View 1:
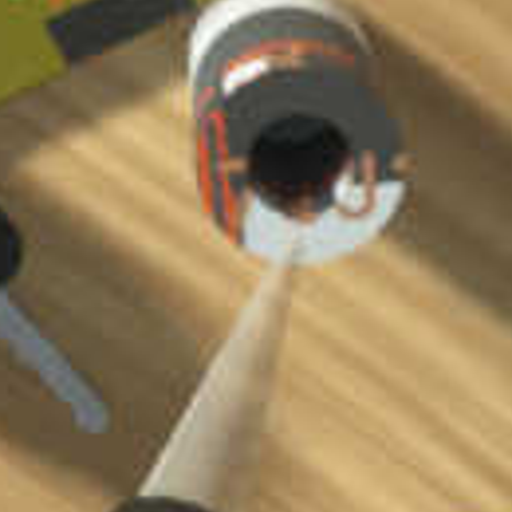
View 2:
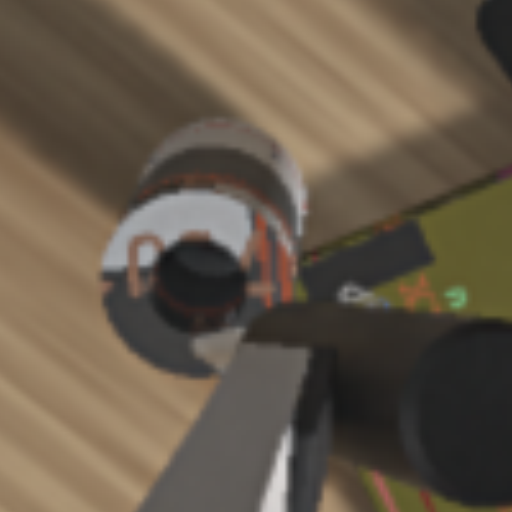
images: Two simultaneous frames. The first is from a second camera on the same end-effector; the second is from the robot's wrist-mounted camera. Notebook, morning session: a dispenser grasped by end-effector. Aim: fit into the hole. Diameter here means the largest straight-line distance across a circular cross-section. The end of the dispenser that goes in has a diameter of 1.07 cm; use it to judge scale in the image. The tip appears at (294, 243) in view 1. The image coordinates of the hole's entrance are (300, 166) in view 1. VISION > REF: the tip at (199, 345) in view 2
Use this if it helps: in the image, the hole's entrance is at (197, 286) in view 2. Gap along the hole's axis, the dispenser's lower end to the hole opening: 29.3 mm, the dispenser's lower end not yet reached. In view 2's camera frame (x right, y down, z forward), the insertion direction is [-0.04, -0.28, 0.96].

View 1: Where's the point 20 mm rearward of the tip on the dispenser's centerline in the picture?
(255, 342)
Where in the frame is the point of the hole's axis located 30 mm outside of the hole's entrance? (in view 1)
(316, 245)
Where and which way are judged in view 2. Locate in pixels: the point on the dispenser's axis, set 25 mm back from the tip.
(241, 354)
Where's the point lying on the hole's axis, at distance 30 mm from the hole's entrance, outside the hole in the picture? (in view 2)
(179, 346)
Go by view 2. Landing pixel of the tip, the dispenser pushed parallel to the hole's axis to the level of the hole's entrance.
(215, 286)
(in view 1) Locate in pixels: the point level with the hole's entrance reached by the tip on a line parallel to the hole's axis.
(281, 166)
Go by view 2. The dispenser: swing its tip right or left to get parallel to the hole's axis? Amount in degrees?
11 degrees right
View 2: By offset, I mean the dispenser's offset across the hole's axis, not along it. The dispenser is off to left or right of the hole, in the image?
Right
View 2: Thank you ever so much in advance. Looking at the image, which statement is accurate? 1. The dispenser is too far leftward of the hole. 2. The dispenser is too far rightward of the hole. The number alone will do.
2
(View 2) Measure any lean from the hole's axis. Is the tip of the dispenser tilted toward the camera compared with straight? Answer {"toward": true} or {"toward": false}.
{"toward": false}
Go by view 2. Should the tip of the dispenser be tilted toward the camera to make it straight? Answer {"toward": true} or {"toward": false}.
{"toward": true}
